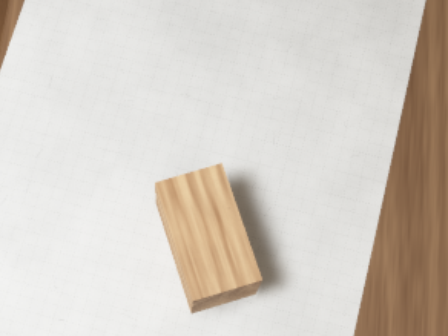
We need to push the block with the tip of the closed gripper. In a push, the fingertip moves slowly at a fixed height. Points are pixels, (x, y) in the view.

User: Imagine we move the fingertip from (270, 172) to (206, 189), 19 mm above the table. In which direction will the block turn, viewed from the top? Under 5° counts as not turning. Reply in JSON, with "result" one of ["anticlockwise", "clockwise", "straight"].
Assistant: {"result": "anticlockwise"}
